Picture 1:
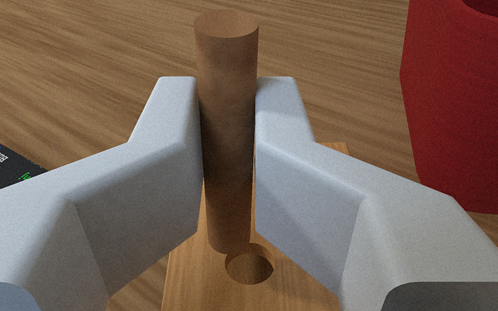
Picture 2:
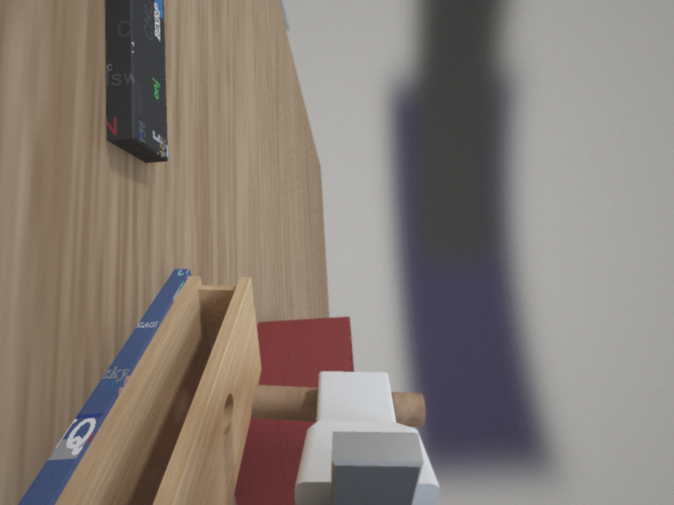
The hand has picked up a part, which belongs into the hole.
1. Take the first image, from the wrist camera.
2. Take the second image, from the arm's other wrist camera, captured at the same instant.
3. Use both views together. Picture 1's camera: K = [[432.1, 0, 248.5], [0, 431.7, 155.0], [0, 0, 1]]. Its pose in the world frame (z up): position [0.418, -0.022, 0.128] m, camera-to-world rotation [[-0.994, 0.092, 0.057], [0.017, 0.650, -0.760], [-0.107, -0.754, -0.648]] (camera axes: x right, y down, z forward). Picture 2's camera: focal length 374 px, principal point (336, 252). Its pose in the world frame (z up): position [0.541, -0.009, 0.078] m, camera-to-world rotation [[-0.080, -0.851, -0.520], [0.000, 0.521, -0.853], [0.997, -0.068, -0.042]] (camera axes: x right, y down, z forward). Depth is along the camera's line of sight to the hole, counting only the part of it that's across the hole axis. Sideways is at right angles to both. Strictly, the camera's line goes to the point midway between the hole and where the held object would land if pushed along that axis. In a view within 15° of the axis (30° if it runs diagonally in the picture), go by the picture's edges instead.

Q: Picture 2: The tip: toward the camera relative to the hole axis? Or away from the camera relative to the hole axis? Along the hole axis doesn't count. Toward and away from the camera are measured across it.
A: toward

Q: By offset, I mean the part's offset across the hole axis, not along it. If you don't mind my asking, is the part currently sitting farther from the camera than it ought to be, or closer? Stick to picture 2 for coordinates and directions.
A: closer

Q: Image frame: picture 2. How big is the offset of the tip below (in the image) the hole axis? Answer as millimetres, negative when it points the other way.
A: -4.1

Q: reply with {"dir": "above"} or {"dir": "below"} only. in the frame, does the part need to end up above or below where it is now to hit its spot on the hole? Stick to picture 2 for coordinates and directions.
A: {"dir": "below"}

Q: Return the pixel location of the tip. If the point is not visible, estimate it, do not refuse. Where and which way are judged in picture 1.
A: (229, 236)

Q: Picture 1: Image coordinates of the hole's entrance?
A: (249, 262)

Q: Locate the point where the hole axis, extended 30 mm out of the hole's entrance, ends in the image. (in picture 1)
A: (249, 182)

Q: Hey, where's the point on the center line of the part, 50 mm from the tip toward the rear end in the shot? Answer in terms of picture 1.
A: (226, 64)

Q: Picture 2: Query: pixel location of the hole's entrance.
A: (228, 413)

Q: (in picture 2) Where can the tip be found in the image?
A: (255, 401)

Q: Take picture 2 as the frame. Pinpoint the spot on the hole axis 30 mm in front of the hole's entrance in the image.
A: (313, 415)

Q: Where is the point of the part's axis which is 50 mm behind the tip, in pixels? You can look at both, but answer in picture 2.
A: (399, 408)

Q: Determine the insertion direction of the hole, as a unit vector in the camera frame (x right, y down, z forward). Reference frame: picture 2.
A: [-1.00, -0.02, -0.01]

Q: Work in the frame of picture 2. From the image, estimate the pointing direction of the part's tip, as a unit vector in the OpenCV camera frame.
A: [-1.00, -0.05, -0.01]

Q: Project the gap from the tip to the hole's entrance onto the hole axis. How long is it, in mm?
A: 9.7 mm

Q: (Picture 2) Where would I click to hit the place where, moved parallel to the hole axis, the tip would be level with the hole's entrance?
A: (227, 401)

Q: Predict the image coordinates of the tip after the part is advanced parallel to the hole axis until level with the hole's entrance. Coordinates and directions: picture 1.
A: (230, 259)
